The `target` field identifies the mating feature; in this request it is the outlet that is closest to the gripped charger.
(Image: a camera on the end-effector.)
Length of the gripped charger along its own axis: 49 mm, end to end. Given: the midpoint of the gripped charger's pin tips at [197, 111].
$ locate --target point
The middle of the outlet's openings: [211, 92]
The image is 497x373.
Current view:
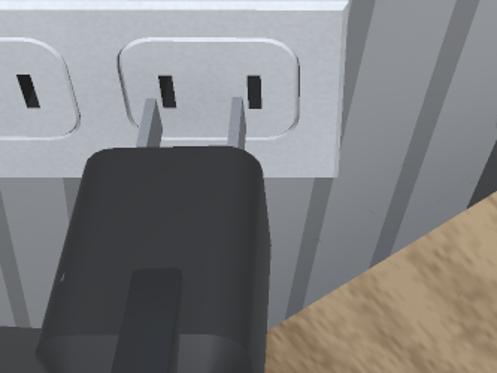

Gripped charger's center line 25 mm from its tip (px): [177, 244]
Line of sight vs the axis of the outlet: 45°
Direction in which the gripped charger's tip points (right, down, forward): [0.02, -0.71, 0.70]
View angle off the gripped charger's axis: 43°
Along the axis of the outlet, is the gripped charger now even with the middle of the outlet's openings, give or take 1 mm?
Yes
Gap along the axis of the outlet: 0.4 mm
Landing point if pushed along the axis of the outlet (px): [197, 109]
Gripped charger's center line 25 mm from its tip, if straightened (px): [182, 250]
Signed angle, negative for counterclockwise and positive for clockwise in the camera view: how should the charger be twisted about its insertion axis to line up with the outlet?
3°
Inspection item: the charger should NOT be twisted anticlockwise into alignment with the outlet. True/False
True
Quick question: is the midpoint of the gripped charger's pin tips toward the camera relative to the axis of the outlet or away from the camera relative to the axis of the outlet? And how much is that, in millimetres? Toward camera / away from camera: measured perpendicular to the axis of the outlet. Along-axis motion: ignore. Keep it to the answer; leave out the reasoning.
Away, 4.0 mm
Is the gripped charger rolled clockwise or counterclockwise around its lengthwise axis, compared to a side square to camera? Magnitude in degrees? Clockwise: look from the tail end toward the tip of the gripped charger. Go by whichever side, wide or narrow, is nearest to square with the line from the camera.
Counterclockwise, 14°
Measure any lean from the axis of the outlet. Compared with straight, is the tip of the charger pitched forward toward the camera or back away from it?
The tip is pitched back away from the camera.
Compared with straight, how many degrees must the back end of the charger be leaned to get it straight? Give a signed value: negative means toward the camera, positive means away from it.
+3°
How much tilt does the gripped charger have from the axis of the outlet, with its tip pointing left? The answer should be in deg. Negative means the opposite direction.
-2
